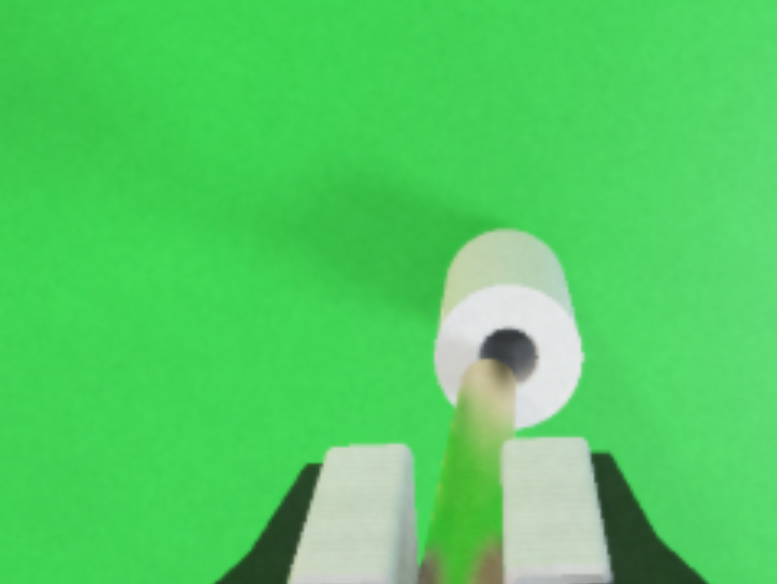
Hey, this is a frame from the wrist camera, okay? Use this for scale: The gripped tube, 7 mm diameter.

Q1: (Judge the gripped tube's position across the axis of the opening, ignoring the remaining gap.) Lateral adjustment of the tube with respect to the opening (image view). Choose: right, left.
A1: Right

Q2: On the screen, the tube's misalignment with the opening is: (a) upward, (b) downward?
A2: (b) downward

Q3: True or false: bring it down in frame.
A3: False

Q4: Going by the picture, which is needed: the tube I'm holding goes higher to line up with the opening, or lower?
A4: higher
